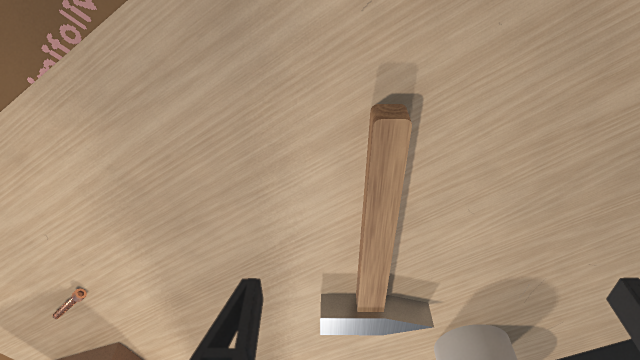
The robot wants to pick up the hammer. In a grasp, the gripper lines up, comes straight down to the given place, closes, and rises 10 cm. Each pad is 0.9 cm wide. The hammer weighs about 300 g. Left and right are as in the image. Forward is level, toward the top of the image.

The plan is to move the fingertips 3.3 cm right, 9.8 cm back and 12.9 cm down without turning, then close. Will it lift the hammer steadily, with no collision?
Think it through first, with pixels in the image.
Open fingertips: [347, 221] and [487, 220]
Their height above the table: 0.6 cm
Way in: clear.
The fingers overlap it by 1.1 cm from their tips.
Width at the pads: 2.2 cm
Once gripped, the pads press on it about 15° from head-on.
Weight: about 300 g
Center of mass: [366, 305], 8.5 cm horizontally from the middle of where it's gripped
That's more twist than the pads can resist.
Answer: No.
